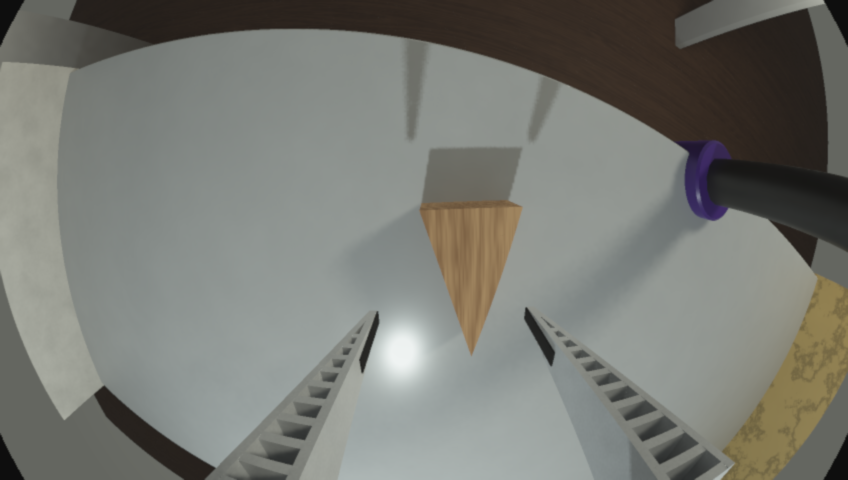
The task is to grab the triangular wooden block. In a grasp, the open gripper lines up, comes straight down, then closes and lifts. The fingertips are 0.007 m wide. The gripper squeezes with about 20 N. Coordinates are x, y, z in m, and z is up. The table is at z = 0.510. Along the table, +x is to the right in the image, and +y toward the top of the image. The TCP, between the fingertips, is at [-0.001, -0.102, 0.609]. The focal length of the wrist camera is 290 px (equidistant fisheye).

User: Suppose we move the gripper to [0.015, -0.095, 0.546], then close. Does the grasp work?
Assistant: Yes

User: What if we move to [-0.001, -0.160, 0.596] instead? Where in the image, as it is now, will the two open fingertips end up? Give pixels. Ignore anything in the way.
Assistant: [388, 381] and [506, 378]

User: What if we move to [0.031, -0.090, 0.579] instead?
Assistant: [439, 275] and [559, 271]

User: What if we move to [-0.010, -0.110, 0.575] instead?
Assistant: [375, 301] and [495, 299]

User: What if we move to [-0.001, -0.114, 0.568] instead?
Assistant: [390, 302] and [505, 299]

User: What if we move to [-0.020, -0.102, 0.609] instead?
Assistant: [345, 315] and [490, 314]

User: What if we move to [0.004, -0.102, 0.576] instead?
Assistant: [395, 291] and [517, 288]

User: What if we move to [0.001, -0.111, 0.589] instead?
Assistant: [389, 313] and [517, 310]

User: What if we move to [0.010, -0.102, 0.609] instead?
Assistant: [400, 317] and [544, 311]
